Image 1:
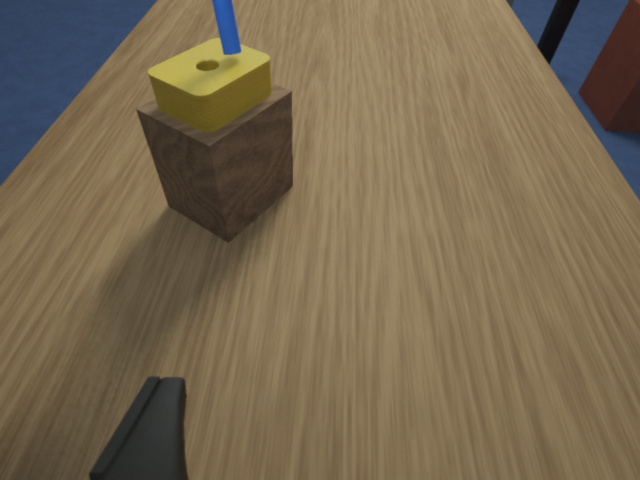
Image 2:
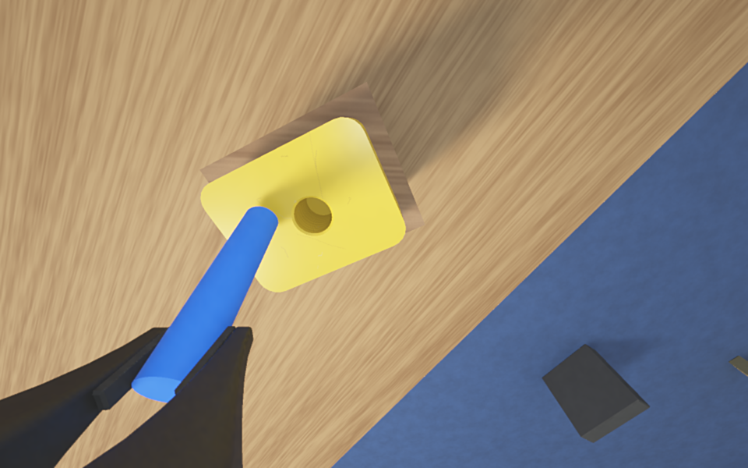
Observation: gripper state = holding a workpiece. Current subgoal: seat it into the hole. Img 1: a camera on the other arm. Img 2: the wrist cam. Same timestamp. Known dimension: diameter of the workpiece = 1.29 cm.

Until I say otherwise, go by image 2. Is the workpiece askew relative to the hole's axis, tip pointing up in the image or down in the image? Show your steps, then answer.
Tip at [261, 220]
50 mm back along its center line: [200, 331]
If it were straight, that would be at [181, 294]
The difference has a component of 43.0 px down in the image
At about 3.5 px/mm, that's 43.0 / 3.5 = 12.3 mm
Its tail end leans asin(12.3 / 50) = 14° that way, so its tip points up in the image
So: Up
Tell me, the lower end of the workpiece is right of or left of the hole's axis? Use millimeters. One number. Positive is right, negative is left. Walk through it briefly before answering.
Tip at [261, 220], hole at [312, 216]
Gap along the axis ≈ 4.5 mm
Pushed straight in, it lands at [265, 216]
Its miss has a component of 46.8 px left
Scale that way ≈ 2.41 px/mm
Offset = 46.8 / 2.41 = 19.4 mm
So: -19.4
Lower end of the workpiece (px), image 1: [232, 52]
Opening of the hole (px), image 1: [207, 64]
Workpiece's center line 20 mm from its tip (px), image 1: [226, 21]
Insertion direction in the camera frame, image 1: [-0.03, 0.65, 0.76]
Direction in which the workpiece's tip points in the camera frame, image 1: [0.10, 0.79, 0.60]
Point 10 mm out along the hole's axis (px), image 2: [307, 225]
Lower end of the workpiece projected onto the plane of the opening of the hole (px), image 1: [233, 59]
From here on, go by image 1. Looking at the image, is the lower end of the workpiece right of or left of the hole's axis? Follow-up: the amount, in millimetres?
18.5 mm right
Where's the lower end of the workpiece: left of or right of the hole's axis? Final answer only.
Right
